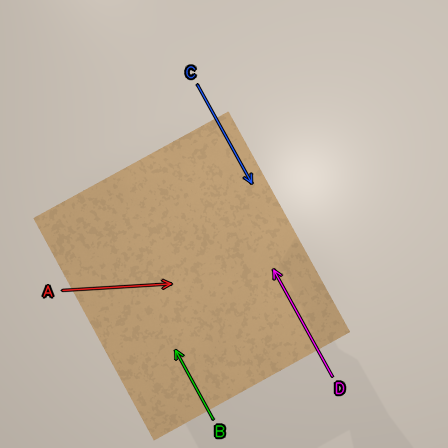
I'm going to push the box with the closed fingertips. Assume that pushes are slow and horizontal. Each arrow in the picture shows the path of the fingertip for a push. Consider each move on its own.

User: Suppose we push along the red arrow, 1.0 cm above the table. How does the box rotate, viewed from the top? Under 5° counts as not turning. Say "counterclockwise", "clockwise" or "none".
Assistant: counterclockwise

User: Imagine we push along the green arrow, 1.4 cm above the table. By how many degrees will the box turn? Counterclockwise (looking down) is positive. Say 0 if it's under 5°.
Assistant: -18

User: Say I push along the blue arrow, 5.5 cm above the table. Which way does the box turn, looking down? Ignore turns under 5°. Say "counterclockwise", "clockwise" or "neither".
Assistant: clockwise
